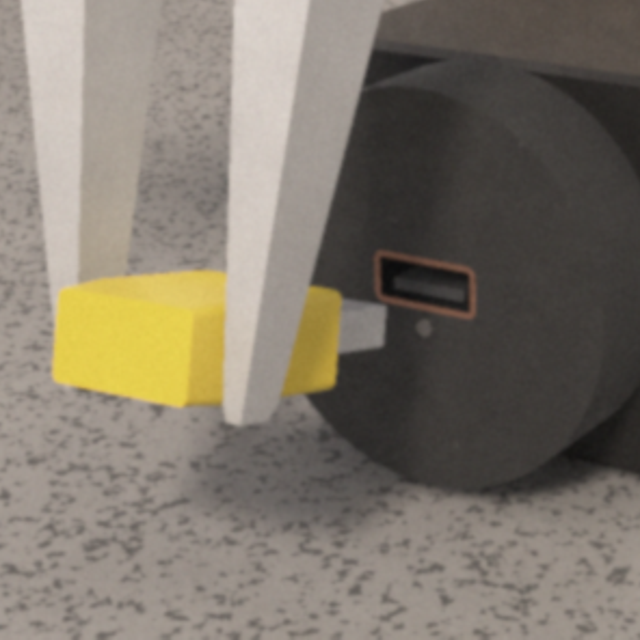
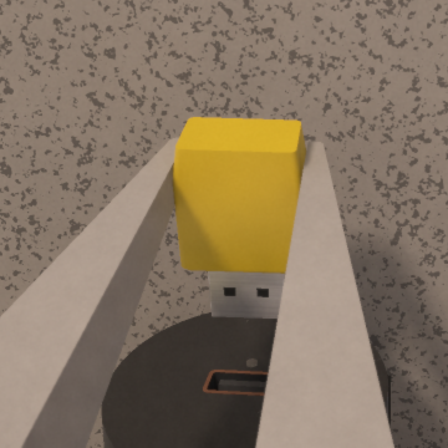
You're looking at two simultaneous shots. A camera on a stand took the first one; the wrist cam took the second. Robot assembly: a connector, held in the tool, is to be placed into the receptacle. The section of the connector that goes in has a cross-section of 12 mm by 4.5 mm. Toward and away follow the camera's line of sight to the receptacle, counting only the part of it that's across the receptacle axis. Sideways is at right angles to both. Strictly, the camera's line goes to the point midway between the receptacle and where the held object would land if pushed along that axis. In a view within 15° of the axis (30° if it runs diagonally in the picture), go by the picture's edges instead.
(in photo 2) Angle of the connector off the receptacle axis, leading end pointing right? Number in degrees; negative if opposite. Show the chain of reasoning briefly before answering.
Leading end at (249, 308)
30 mm back along its center line: (241, 155)
If it were straight, that would be at (245, 135)
The difference has a component of 4.7 px left
At about 6.64 px/mm, that's 4.7 / 6.64 = 0.7 mm
Its tail end leans asin(0.7 / 30) = 1° that way, so its leading end points right
Answer: +1

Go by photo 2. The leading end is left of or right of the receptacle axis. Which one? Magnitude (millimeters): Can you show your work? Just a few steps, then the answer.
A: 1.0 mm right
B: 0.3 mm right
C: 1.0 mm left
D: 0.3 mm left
Leading end at (249, 308), receptacle at (245, 382)
Gap along the axis ≈ 14.1 mm
Pushed straight in, it lands at (251, 384)
Its miss has a component of 6.1 px right
Scale that way ≈ 5.94 px/mm
Offset = 6.1 / 5.94 = 1.0 mm
Answer: A

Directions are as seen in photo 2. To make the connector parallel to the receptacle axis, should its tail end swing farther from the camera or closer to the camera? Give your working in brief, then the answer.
If it were straight, the connector would be seen about 60° from end-on
It's seen about 46° from end-on
Its tail end leans 60 - 46 = 14° closer to the camera, so its leading end points farther from the camera
Answer: farther
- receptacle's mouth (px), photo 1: (424, 284)
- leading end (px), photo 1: (341, 319)
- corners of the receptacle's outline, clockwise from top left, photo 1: (379, 255), (470, 272), (470, 313), (380, 295)
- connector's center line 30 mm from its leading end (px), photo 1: (147, 343)
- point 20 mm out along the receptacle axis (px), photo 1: (316, 341)
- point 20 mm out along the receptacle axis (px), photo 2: (242, 275)
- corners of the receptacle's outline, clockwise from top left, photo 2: (213, 372), (283, 375), (279, 393), (206, 390)
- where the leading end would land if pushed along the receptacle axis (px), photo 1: (416, 279)

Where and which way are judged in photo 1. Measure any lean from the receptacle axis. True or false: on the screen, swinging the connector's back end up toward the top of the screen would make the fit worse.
True

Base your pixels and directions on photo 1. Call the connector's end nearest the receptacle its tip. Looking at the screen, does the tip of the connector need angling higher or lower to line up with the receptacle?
Higher
